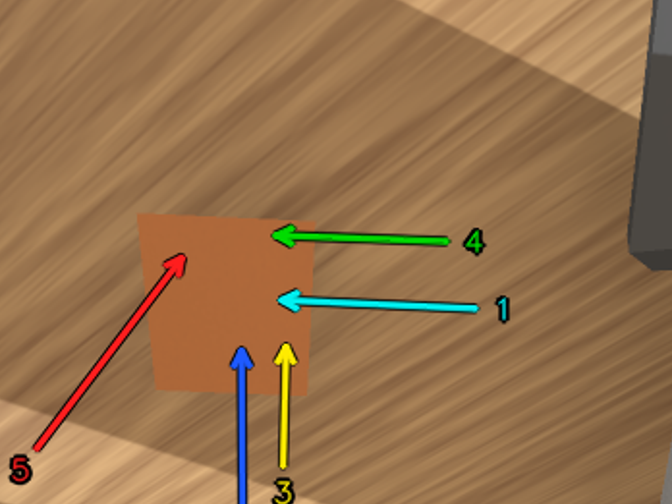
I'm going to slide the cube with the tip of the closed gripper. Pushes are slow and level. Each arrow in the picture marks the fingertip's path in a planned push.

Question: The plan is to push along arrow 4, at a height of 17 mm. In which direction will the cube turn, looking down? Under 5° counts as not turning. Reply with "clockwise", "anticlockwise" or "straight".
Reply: anticlockwise
